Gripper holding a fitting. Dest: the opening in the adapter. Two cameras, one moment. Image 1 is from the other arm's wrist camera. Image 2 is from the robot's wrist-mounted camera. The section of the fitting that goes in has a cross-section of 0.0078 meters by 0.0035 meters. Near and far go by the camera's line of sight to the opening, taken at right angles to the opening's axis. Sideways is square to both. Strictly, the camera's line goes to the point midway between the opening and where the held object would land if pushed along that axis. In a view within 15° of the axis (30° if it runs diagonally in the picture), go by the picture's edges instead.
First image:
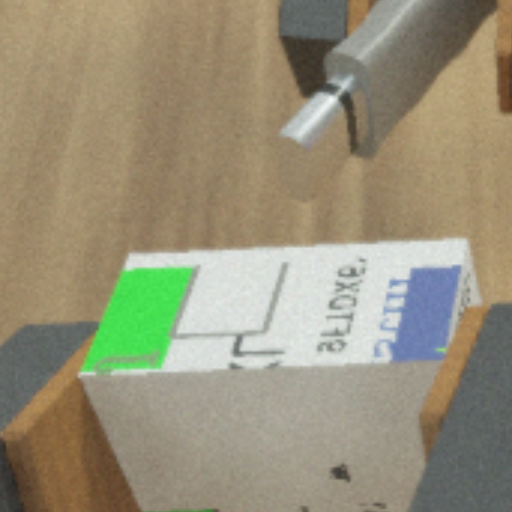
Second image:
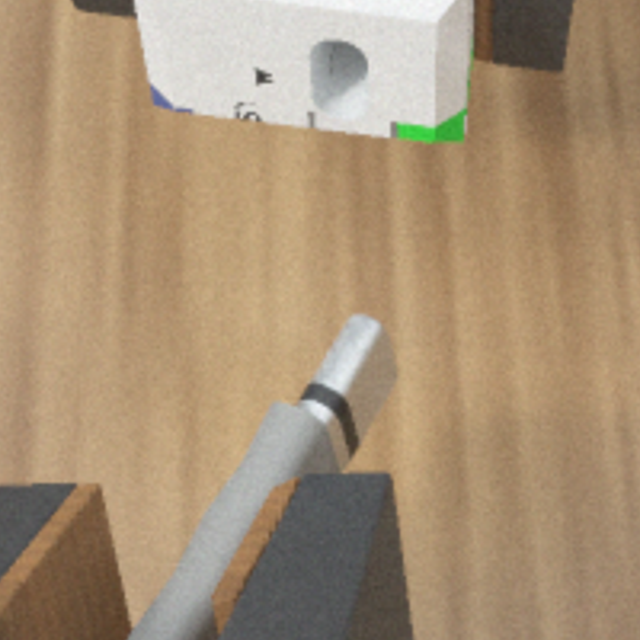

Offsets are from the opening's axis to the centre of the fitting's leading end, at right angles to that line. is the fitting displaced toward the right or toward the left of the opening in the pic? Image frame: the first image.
toward the left
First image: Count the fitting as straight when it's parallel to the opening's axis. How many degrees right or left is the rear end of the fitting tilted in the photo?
17° right.
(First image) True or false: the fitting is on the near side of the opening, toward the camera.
False
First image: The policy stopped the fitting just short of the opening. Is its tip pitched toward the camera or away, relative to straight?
Its tip is pitched away from the camera.
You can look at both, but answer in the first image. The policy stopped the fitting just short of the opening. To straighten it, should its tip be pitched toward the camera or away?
Its tip should be pitched toward the camera.
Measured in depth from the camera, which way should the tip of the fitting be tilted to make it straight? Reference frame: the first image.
Toward the camera
